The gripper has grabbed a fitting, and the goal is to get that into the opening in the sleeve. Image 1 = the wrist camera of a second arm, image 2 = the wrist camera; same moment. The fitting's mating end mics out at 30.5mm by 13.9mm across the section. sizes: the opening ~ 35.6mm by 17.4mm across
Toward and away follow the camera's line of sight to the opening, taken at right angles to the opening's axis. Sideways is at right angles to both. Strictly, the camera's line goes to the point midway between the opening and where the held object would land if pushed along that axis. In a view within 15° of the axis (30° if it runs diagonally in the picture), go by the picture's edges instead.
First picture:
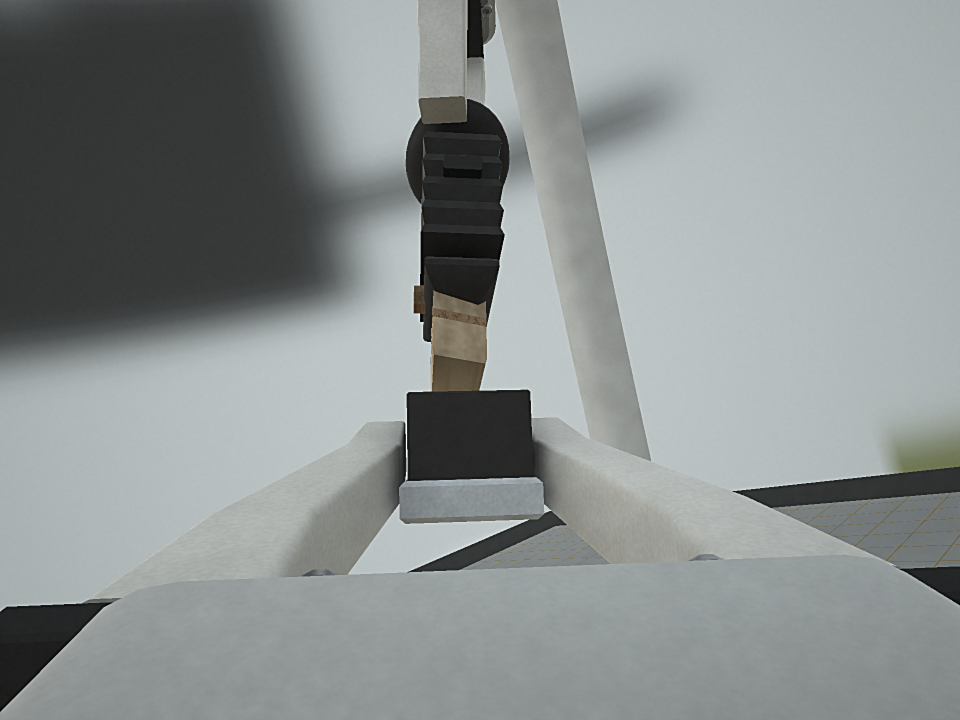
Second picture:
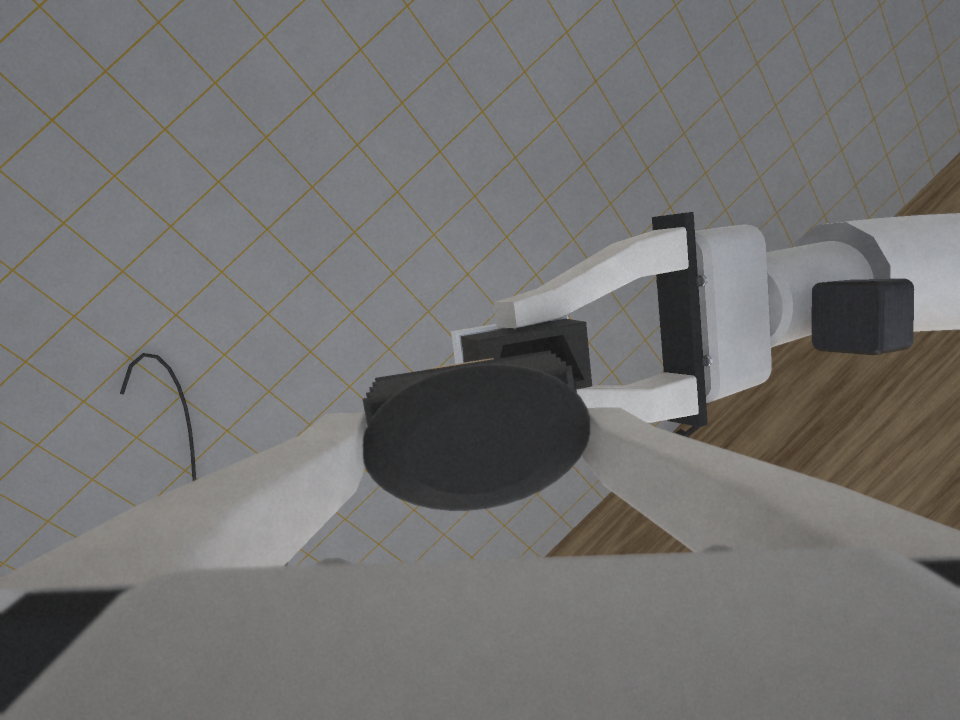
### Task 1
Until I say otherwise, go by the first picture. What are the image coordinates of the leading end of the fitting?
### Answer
[457, 377]
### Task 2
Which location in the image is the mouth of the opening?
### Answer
[463, 399]
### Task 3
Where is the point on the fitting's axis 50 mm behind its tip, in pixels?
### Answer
[457, 220]
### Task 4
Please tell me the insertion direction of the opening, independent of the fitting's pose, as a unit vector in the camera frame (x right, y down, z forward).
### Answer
[0.03, 0.99, -0.14]
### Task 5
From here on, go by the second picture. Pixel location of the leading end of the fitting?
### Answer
[465, 383]
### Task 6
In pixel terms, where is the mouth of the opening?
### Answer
[536, 364]
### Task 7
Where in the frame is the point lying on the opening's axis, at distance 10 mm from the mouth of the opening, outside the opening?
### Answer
[548, 368]
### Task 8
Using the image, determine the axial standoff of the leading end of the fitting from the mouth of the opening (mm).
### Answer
8.5 mm
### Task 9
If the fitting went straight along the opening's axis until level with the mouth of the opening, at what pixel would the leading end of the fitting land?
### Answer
[457, 379]
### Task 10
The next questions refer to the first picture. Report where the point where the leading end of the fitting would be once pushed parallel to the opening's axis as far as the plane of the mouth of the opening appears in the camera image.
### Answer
[458, 409]
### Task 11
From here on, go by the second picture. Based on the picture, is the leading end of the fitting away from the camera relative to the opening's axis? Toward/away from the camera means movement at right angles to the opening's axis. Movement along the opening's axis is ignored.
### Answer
no
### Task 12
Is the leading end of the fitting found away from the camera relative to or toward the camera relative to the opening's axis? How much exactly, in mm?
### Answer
toward, 24.7 mm
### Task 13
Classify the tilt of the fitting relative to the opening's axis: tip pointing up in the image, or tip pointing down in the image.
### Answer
up
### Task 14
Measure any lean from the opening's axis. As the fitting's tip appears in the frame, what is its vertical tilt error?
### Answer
Tip tilted up
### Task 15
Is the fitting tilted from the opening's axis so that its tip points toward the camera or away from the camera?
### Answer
away
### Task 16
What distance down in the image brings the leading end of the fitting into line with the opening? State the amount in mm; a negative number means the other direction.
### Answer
-14.8
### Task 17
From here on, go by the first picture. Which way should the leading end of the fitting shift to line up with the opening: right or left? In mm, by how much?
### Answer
right, 1.4 mm
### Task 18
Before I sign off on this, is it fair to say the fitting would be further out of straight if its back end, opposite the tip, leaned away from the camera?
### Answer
Yes
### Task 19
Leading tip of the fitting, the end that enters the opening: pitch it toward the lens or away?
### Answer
Away
